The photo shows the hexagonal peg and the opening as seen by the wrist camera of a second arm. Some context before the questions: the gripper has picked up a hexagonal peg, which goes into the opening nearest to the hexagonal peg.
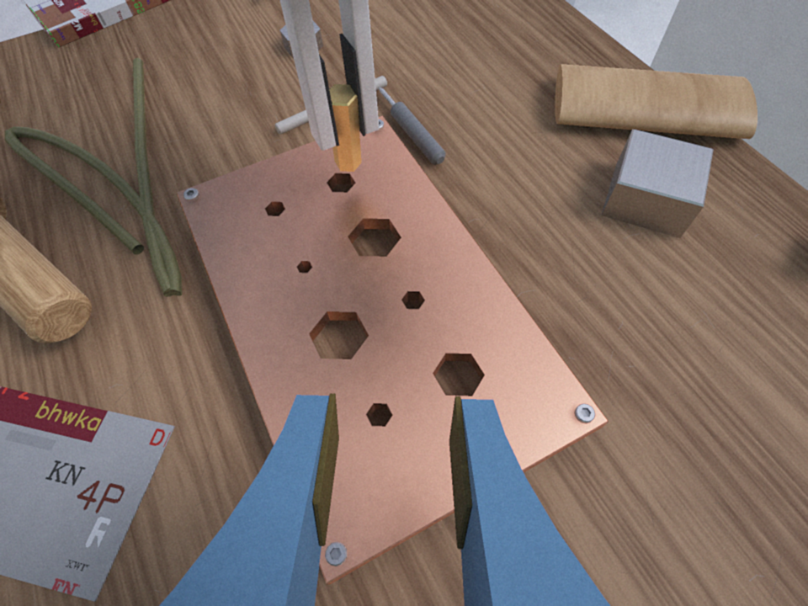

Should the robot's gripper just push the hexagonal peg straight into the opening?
Not yet. Tilt the hexagonal peg's rear end 2° to the left and 8° away from the viewer, pivoting on its tip. Move the hexagonal peg 4.3 mm to the left and 1.8 mm away from the viewer. Then push it straight in.
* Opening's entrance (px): [341, 182]
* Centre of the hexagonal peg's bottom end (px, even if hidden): [348, 162]
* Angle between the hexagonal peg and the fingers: 8°
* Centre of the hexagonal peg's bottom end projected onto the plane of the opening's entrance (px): [351, 184]
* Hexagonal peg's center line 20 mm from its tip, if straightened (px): [341, 122]
